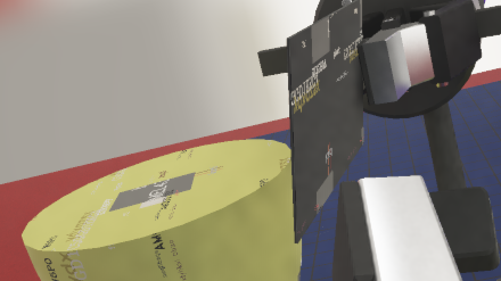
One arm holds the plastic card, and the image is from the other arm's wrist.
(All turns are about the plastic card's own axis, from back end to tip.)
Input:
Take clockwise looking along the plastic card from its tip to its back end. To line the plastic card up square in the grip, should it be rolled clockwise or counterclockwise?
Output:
Counterclockwise
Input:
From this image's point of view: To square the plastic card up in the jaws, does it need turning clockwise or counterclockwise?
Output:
Counterclockwise
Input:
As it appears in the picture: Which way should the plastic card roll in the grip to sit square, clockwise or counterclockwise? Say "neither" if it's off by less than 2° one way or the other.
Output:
Counterclockwise
